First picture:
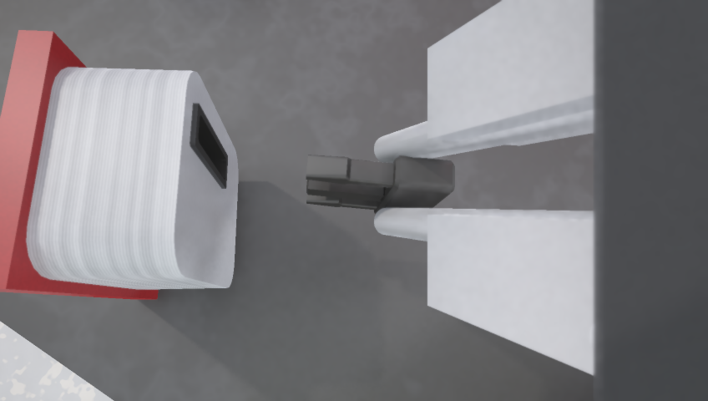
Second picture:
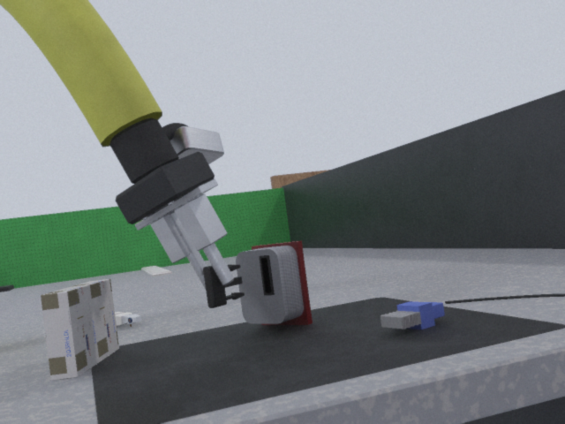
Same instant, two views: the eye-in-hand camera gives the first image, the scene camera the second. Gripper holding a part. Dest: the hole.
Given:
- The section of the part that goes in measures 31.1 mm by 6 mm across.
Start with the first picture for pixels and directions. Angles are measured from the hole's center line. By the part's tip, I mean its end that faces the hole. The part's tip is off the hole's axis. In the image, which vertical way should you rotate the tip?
Down
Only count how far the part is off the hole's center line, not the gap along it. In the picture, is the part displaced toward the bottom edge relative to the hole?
Yes
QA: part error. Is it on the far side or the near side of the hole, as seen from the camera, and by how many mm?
Near side, 3.2 mm
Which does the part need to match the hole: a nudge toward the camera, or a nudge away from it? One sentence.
It needs a nudge away from the camera.
